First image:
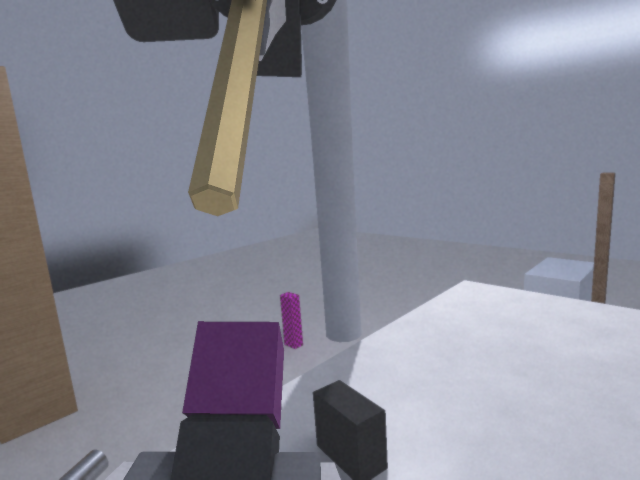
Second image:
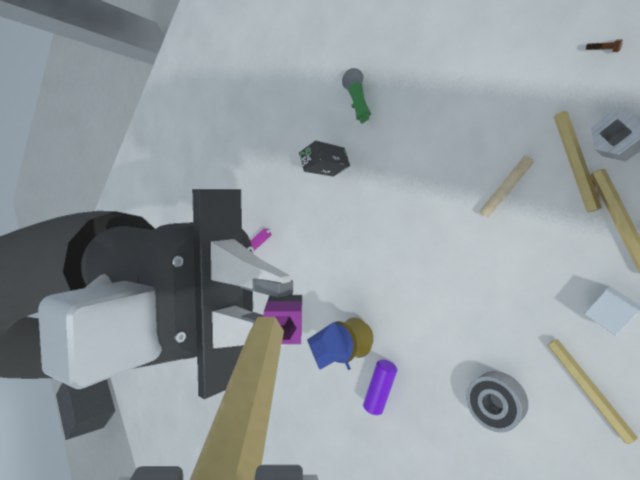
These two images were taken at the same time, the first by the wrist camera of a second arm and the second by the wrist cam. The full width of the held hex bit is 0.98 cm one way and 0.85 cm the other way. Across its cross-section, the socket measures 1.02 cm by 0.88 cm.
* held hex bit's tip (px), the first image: (213, 203)
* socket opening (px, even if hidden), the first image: (244, 336)
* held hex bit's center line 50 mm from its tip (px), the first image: (241, 48)
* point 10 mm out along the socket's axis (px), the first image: (250, 281)
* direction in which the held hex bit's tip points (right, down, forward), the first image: [0.00, 0.84, -0.54]
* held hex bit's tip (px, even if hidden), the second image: (266, 330)
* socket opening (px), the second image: (282, 328)
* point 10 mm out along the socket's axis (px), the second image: (280, 338)
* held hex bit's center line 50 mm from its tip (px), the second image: (237, 432)
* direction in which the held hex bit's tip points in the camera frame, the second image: [-0.03, -0.12, 0.99]
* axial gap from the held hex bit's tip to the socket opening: 25 mm
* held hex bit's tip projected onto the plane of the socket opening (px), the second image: (273, 305)
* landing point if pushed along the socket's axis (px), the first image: (190, 329)
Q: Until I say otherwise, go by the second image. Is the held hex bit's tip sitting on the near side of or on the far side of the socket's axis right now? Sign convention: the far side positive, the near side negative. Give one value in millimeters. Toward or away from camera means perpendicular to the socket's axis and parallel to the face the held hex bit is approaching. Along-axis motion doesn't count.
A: -7
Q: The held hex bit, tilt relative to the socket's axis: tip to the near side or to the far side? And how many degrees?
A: 0°
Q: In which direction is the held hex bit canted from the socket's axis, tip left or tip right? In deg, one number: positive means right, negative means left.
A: 0
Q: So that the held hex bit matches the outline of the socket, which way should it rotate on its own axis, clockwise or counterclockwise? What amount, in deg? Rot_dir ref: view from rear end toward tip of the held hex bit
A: 0°
